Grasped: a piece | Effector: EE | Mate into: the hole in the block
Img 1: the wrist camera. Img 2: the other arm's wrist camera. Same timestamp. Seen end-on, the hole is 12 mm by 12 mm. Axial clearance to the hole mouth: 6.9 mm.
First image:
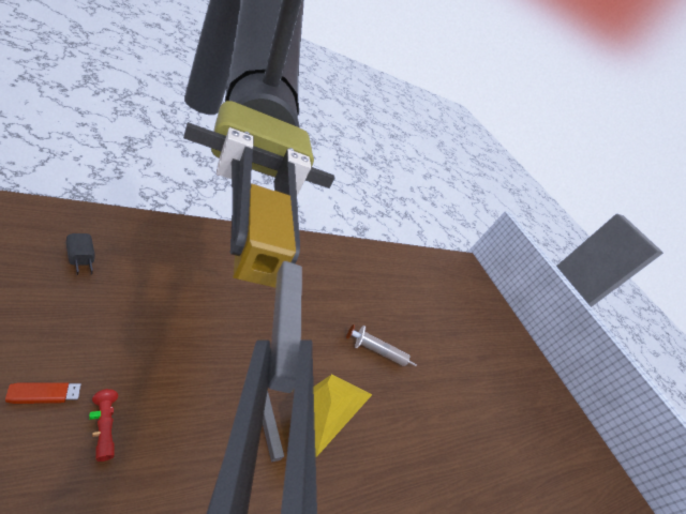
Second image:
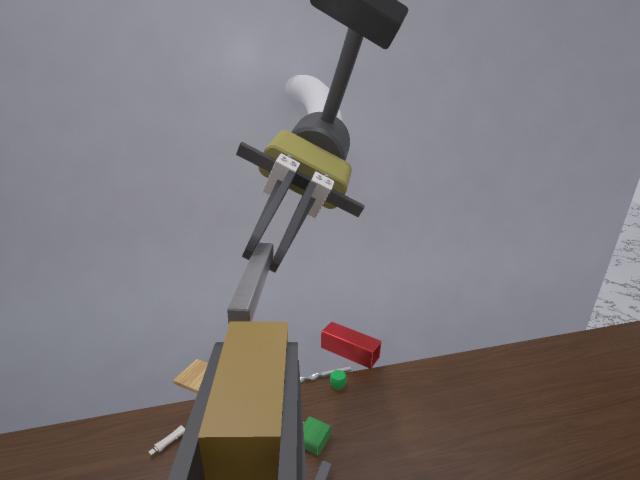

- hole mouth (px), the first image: (265, 264)
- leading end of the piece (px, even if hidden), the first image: (289, 269)
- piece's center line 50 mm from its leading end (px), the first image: (285, 346)
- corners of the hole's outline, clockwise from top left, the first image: (258, 253), (280, 258), (272, 274), (250, 269)
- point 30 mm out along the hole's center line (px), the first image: (266, 305)
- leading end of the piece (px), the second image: (238, 318)
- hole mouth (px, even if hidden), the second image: (261, 338)
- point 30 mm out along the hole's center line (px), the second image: (266, 299)
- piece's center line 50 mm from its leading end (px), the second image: (259, 264)
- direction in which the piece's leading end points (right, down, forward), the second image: [-0.05, 0.44, -0.90]
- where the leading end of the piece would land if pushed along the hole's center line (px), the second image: (236, 328)
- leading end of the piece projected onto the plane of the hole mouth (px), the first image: (288, 261)

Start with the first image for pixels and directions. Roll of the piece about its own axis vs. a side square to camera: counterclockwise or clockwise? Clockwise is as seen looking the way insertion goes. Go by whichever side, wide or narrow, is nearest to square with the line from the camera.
clockwise

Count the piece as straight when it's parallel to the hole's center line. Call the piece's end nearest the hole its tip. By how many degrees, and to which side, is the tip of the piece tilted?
5° to the right

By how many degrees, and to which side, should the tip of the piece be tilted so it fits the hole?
5° to the left

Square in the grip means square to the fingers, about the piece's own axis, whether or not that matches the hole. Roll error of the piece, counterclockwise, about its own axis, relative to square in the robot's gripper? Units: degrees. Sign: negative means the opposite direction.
-25

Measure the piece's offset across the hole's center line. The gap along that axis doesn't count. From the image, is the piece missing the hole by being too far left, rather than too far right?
No

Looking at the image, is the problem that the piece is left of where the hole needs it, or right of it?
It's right of it.

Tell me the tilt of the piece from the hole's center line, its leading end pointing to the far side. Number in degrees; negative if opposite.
2

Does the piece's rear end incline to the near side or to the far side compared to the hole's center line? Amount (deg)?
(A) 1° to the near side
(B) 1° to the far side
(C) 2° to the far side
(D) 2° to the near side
D

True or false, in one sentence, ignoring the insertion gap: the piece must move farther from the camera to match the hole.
True, it must move farther from the camera.

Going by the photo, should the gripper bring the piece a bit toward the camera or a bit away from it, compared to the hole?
A bit away from the camera, 1.2 mm.

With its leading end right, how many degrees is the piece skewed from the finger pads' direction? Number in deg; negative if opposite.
-3
